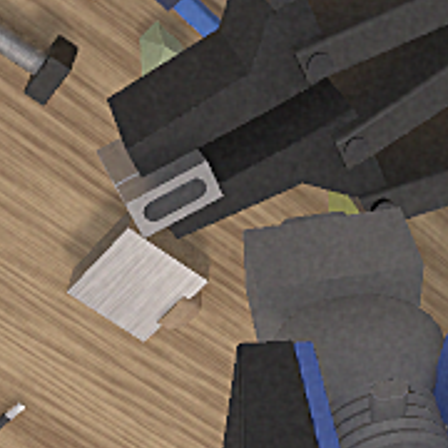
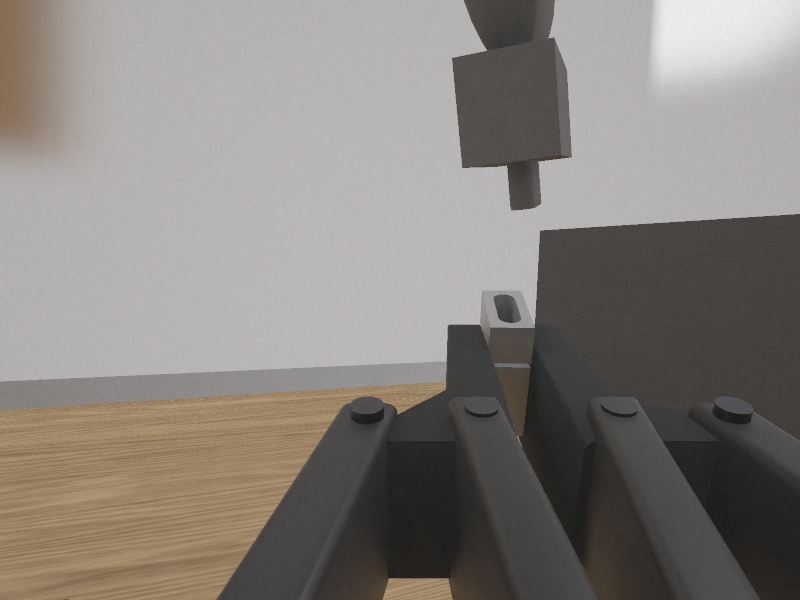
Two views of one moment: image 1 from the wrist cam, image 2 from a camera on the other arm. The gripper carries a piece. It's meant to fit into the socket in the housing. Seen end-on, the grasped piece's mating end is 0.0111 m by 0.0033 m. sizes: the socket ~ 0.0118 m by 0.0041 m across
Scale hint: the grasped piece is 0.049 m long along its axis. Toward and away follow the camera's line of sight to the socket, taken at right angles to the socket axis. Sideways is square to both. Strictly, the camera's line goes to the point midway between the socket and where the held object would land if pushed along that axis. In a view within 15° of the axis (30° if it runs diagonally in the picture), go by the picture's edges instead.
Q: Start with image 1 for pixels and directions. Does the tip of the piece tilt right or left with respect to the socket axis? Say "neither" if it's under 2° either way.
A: Right
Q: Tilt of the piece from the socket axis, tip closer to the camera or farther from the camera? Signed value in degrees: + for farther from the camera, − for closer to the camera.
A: -5
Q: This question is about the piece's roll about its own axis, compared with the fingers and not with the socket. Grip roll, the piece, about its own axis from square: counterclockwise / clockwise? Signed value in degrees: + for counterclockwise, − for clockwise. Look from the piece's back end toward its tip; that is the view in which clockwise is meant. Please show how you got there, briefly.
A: Across its tip, its midline runs from (280, 227) to (346, 217)
Square in the fingers, that would run from (280, 223) to (345, 220)
So it's rolled about 7° counterclockwise
So: +7
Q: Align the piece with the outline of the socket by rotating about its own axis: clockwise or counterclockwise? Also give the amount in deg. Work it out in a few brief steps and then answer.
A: Across its tip, its midline runs from (280, 227) to (346, 217)
Matched to the socket, that would run from (282, 234) to (345, 210)
So it's rolled about 17° clockwise
So: Counterclockwise, 17°
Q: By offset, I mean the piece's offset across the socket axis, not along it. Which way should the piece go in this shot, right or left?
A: It should go left.
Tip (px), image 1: (313, 222)
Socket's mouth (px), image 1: (175, 200)
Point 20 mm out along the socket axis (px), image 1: (211, 255)
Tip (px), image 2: (526, 207)
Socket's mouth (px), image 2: (506, 307)
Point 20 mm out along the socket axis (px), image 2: (516, 202)
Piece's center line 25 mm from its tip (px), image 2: (512, 15)
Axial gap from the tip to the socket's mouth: 23.7 mm
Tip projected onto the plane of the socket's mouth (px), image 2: (512, 352)
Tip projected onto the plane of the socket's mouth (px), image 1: (259, 161)
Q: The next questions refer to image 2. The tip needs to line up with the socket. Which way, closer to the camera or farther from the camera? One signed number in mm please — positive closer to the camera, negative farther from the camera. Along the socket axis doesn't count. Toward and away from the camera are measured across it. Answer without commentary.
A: -16.0
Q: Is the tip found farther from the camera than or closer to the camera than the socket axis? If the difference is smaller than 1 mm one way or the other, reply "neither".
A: Closer
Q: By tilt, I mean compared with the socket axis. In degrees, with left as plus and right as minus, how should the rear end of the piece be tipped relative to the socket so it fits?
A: -9°
